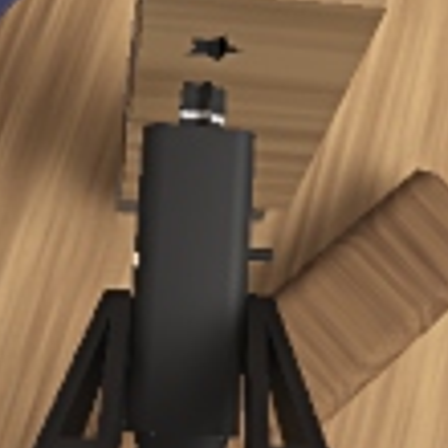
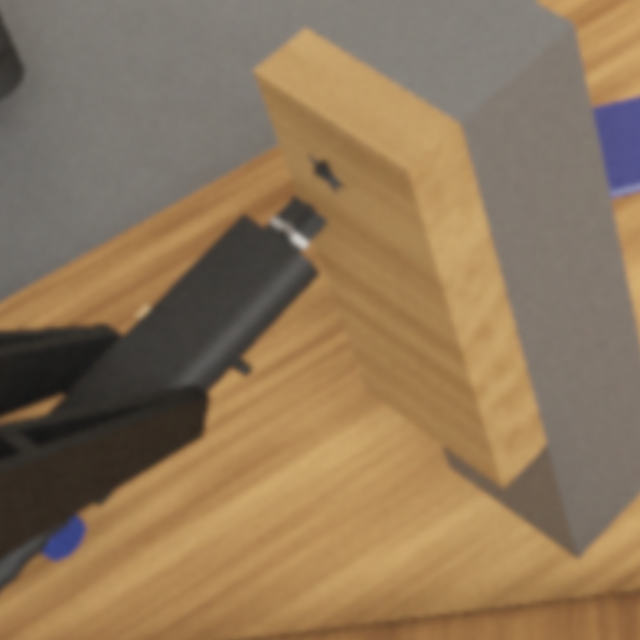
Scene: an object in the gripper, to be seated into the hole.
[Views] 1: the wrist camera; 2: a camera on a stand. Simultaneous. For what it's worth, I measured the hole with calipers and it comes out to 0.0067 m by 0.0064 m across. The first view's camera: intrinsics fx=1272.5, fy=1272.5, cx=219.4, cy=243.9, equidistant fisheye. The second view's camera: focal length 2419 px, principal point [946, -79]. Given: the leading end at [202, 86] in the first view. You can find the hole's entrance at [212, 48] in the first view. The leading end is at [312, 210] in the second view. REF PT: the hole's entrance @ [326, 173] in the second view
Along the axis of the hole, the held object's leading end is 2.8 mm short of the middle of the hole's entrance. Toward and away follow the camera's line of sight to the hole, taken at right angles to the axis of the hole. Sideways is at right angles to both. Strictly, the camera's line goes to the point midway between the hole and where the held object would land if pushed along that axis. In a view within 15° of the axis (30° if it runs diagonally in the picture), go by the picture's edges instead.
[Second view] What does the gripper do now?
Tilt the object's back end 5° up in the image and 7° toward the camera, pivoting on its leading end. Move the object 2.2 mm up in the image and 3.9 mm toward the camera. Then guide it straight in.
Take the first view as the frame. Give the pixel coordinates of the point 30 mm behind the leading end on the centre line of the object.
[186, 350]
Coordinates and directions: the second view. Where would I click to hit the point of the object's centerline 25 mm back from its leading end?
[155, 374]
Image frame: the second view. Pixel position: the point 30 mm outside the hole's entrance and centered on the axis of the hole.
[121, 349]
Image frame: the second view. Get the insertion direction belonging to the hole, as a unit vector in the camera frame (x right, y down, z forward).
[0.60, -0.58, 0.55]
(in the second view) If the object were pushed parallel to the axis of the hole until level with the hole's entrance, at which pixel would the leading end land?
[330, 195]
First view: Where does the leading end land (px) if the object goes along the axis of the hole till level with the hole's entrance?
[203, 65]
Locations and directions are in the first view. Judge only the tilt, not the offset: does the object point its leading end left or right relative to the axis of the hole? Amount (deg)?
Right, 1°
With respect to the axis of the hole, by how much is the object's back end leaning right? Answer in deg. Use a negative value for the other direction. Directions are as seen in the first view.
-1
